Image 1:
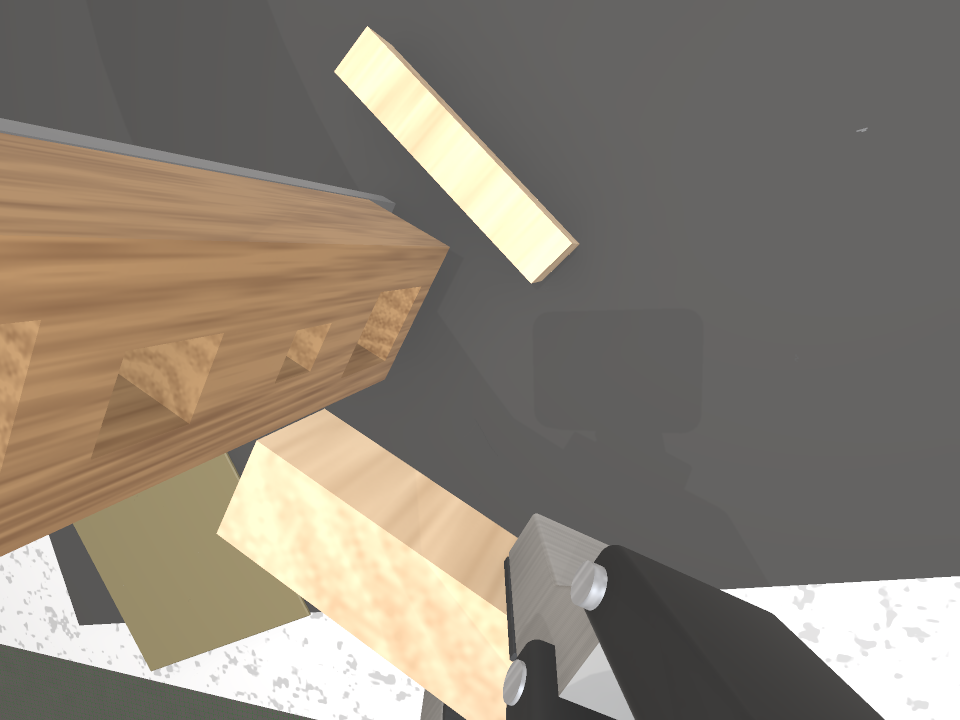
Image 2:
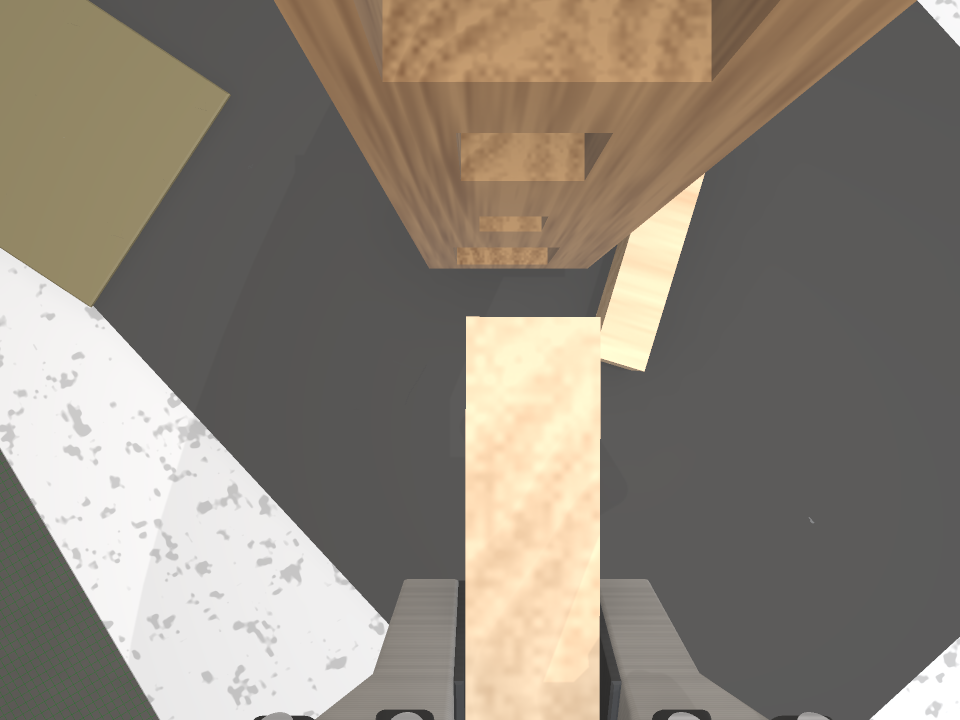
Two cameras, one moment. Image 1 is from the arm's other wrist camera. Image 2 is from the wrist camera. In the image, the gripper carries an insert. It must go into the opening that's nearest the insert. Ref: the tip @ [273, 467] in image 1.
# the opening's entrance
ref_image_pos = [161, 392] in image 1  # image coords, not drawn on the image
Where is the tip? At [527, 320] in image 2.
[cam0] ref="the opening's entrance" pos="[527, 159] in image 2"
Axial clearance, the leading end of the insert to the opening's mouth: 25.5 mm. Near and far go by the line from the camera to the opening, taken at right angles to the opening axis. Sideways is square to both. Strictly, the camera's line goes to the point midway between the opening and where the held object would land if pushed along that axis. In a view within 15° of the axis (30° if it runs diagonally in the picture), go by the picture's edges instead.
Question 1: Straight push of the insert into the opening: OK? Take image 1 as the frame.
Yes. It's lined up and straight, so push it straight in.

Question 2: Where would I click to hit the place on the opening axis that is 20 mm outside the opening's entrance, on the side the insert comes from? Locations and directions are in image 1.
[246, 452]

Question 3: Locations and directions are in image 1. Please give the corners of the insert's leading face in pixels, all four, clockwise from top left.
[256, 440], [324, 408], [287, 488], [216, 533]

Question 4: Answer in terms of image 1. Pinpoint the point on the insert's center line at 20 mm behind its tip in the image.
[365, 531]

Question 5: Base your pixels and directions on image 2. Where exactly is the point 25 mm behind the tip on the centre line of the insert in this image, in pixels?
[527, 476]

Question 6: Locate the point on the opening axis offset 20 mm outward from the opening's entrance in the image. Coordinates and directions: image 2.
[527, 286]

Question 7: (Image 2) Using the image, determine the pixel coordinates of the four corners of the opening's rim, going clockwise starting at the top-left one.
[455, 133], [613, 133], [584, 180], [460, 180]

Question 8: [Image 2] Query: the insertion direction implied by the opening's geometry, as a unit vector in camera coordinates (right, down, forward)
[0.00, -1.00, -0.01]

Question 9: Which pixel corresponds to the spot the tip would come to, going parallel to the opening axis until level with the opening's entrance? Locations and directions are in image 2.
[527, 161]

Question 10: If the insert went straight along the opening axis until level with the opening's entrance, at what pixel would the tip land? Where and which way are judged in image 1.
[165, 391]
